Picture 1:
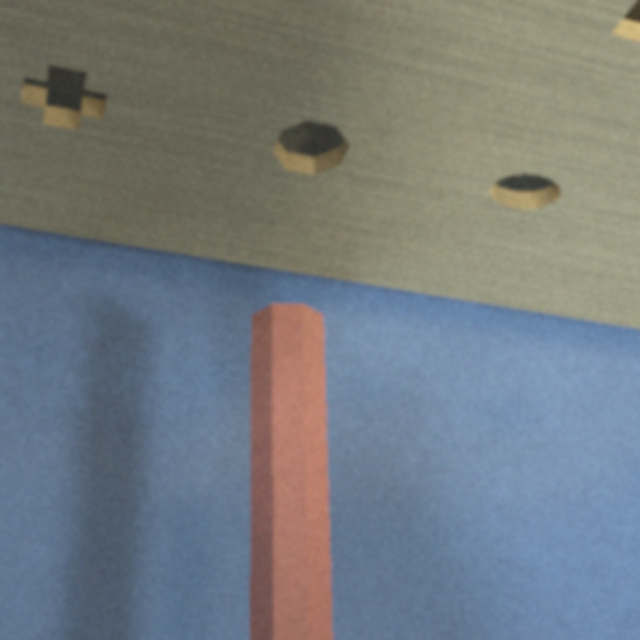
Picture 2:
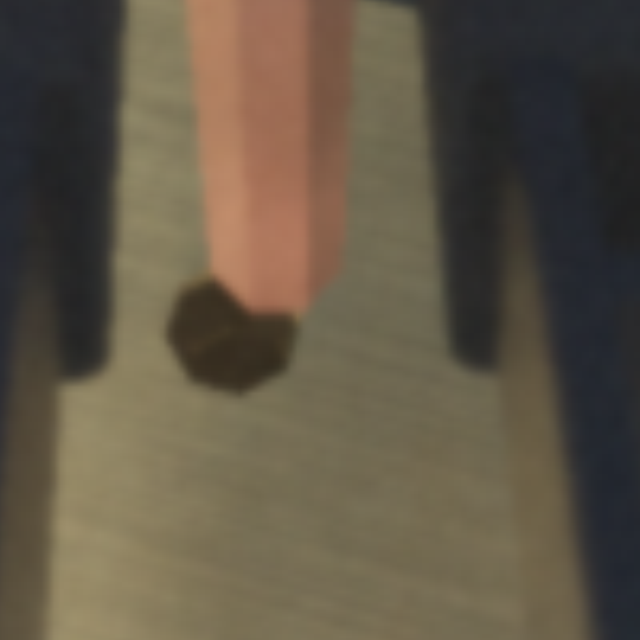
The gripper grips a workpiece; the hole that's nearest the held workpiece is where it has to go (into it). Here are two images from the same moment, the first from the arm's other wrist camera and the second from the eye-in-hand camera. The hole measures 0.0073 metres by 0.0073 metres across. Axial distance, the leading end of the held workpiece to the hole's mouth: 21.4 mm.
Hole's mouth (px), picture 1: (311,148)
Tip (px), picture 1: (287,323)
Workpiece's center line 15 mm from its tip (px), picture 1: (289,472)
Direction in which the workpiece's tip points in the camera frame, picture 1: [-0.02, -0.92, 0.39]
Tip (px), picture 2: (277,245)
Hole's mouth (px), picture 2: (232,327)
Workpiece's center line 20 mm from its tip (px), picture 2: (274,129)
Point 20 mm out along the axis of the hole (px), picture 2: (224,231)
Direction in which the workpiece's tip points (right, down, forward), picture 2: [0.03, 0.42, 0.91]
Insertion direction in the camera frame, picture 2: [0.03, 0.42, 0.91]
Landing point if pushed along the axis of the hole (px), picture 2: (280,346)
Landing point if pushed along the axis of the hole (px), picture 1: (284,140)
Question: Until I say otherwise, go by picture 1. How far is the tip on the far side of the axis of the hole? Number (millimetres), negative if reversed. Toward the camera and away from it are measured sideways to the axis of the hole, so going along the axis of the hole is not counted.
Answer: -1.2
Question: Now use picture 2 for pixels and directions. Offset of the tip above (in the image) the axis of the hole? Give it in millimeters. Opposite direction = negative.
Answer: -1.1
